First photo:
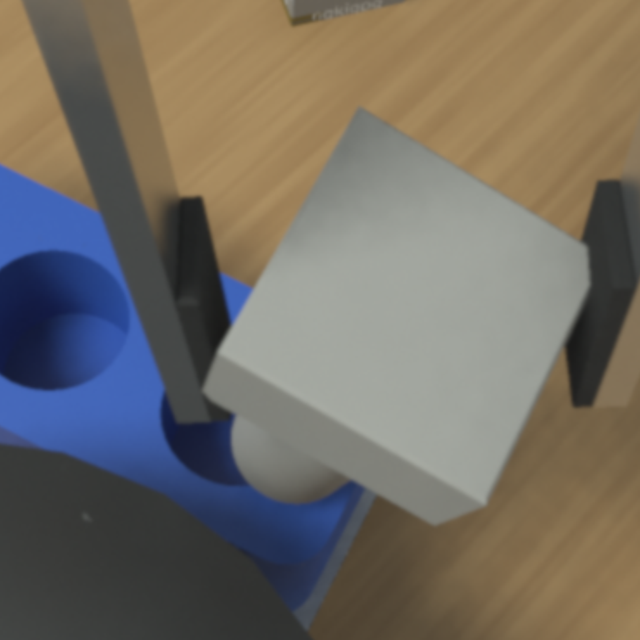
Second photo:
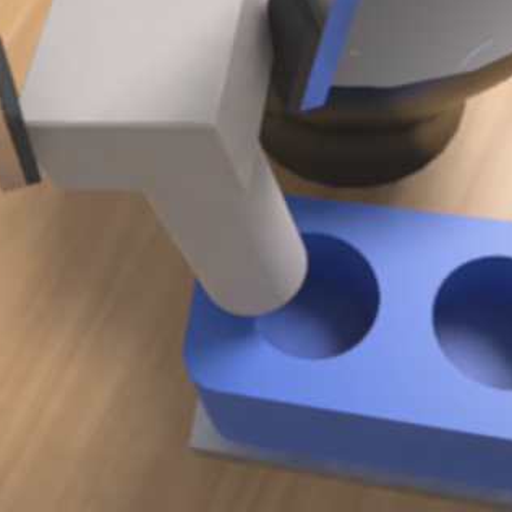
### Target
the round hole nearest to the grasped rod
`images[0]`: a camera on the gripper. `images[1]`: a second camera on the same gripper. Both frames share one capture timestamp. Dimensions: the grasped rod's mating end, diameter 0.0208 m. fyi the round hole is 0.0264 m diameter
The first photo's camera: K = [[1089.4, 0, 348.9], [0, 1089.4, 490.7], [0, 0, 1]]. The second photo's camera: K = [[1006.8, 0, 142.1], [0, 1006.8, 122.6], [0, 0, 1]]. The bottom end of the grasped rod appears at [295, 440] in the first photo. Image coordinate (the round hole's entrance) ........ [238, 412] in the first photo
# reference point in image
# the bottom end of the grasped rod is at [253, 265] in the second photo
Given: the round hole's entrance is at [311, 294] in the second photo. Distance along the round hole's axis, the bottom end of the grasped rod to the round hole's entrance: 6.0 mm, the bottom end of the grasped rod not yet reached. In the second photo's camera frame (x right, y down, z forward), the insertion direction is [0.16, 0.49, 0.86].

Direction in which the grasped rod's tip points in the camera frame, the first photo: [-0.22, 0.15, 0.96]
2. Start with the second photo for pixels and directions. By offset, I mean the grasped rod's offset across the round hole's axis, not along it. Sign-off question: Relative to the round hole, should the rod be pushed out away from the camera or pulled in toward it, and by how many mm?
In toward the camera, 4.9 mm
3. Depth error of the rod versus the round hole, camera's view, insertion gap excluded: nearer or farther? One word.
farther
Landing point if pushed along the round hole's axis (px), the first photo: [293, 452]
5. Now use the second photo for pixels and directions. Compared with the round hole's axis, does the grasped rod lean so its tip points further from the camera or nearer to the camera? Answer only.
Nearer
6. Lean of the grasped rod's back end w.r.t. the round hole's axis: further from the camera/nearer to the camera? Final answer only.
Further
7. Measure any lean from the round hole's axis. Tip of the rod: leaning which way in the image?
Right
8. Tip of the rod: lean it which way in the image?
Left
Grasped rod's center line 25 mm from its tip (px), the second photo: [220, 203]
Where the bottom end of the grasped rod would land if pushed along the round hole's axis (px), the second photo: [255, 276]
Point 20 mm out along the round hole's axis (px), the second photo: [309, 256]
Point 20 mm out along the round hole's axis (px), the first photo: [238, 365]
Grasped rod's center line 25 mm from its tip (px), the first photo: [326, 407]
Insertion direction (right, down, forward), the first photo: [-0.09, 0.28, 0.95]
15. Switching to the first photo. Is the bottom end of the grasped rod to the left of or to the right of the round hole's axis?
Right
